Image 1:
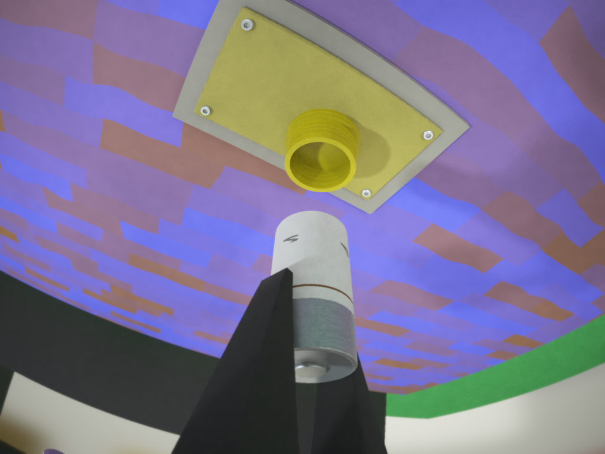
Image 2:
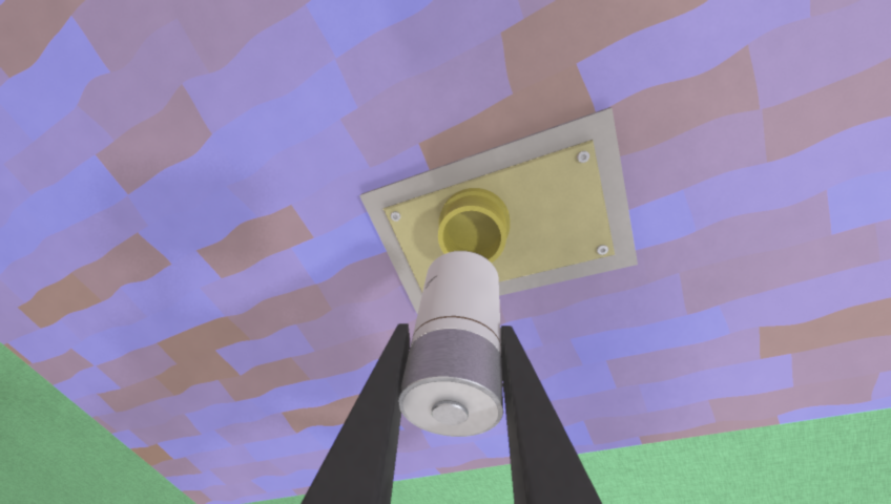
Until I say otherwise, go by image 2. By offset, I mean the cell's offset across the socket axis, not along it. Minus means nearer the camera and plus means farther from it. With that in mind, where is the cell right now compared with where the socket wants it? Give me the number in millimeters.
-1 mm

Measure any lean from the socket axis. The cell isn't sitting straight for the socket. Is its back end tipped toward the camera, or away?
Away

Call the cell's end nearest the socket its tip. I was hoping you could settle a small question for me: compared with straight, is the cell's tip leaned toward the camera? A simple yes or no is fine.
Yes

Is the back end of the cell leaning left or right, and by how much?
Right, 3°
